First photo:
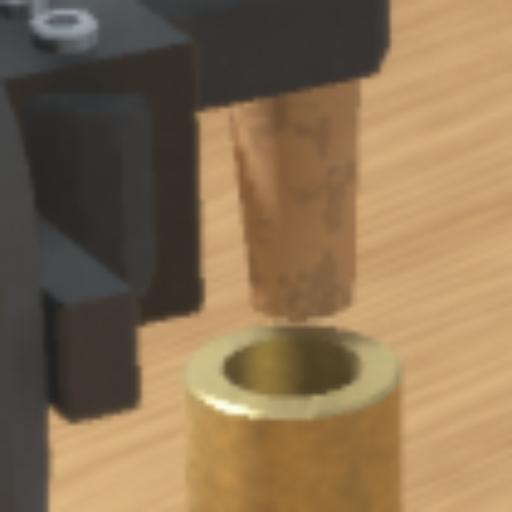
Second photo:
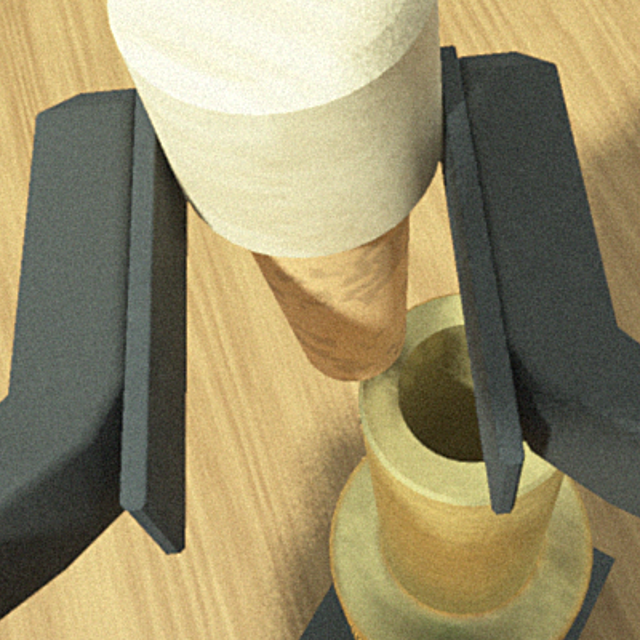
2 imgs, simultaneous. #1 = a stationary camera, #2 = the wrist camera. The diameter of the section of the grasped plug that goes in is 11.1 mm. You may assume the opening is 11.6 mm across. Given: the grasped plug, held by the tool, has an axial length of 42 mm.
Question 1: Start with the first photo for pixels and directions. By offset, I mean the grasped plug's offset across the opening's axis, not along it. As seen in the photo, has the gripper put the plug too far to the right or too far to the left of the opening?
It has put it too far to the right.
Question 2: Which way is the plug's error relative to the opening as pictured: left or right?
Right
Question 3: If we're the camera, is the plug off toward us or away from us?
away from us
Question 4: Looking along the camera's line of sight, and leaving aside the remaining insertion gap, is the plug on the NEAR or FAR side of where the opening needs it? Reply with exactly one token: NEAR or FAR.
FAR
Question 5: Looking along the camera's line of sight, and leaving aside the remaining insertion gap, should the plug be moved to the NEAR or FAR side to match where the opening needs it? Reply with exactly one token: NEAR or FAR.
NEAR
